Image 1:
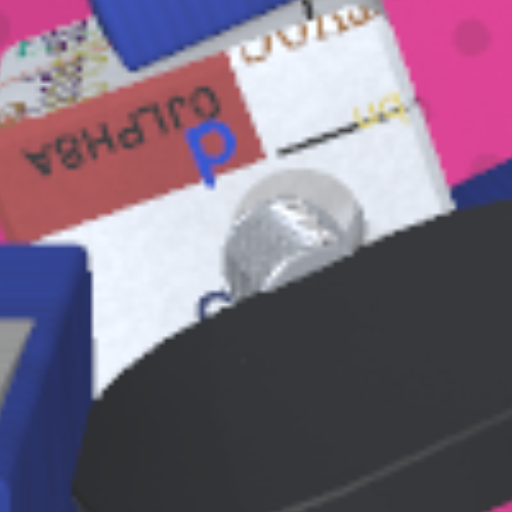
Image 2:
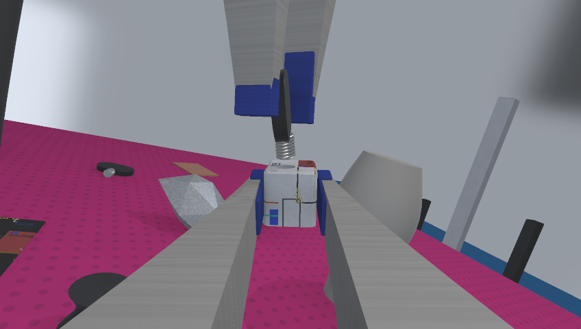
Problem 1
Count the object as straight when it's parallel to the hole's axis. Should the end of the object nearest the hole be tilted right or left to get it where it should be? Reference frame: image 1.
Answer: right
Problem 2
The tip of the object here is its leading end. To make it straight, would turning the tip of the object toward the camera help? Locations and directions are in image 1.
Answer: No
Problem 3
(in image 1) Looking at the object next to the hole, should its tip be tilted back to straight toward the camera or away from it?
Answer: Its tip should be tilted back away from the camera.
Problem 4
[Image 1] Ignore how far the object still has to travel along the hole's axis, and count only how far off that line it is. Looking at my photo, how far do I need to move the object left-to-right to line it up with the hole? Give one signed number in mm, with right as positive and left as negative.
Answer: +1.7 mm
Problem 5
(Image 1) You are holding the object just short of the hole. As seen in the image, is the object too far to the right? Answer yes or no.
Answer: No
